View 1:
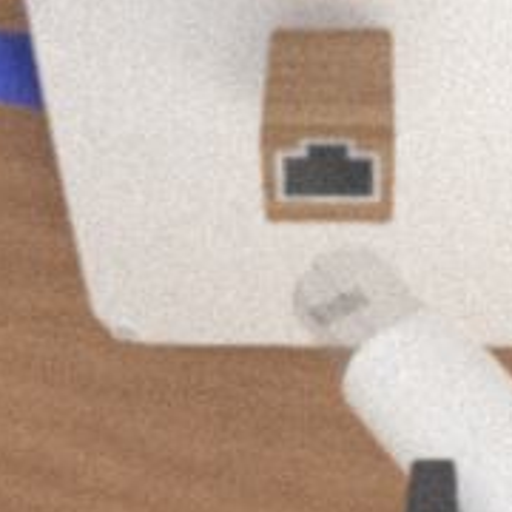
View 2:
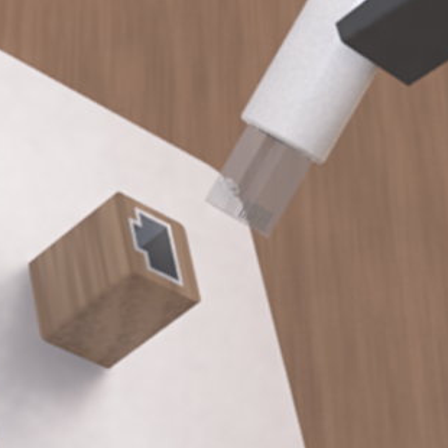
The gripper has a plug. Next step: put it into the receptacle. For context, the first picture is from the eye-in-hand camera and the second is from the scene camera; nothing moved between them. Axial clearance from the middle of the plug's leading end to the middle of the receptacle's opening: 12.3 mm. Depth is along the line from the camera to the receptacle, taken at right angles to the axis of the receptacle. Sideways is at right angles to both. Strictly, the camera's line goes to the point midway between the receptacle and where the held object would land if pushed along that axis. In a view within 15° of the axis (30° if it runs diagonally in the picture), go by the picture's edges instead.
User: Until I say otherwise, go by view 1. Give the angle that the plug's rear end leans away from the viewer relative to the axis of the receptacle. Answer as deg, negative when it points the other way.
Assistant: 0
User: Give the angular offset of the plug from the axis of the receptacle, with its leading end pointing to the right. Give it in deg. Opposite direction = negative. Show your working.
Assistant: Leading end at x=330, y=278
30 mm back along its center line: x=471, y=439
If it were straight, that would be at x=324, y=473
The difference has a component of 147.7 px to the right
At about 8.81 px/mm, that's 147.7 / 8.81 = 16.8 mm
Its rear end leans asin(16.8 / 30) = 34° that way, so its leading end points to the left
Final answer: -34
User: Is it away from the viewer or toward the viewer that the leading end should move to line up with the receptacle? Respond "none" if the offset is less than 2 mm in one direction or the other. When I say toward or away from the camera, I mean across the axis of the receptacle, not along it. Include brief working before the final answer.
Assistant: View 1: leading end at x=330, y=278, receptacle at x=328, y=177
View 2: leading end at x=235, y=219, receptacle at x=158, y=246
Let g be the gap along the axis, d the offset away from view 1's camera, and s the offset to the right in view 1
s ≈ 0.8 mm
In view 1 it looks 13.0 mm out along the axis: 0.66 g + 0.75 d = 13.0
In view 2 it looks 4.2 mm across the axis (down is positive): 0.73 d - 0.68 s = 4.2
Solving: g = 12.3 mm, d = 6.5 mm
Final answer: toward
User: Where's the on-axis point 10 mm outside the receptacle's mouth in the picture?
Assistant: x=326, y=229
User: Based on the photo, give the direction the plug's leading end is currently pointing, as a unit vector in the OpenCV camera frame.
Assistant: [-0.56, -0.59, 0.58]
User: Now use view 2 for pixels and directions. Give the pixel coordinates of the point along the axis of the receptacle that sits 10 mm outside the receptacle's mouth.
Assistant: x=200, y=214
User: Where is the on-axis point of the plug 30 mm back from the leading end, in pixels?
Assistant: x=326, y=63
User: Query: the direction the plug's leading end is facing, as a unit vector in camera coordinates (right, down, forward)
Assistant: [-0.50, 0.86, 0.09]
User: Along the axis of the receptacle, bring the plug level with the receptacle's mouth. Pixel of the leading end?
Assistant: x=184, y=257
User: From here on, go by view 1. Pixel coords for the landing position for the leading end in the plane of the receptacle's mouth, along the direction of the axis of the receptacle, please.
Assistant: x=332, y=212
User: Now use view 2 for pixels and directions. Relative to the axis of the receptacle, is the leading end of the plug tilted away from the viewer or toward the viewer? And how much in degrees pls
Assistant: toward, 26°
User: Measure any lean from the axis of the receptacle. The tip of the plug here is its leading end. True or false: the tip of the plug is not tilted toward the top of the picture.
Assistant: True
